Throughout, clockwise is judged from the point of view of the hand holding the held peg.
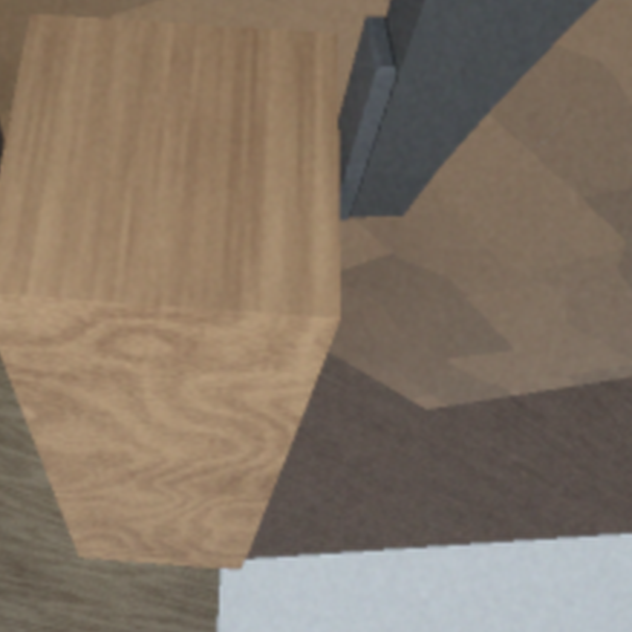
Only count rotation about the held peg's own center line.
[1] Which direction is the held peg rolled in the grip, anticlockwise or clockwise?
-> Clockwise
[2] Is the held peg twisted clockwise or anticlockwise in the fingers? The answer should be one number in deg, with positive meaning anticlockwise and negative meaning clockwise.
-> -6.5
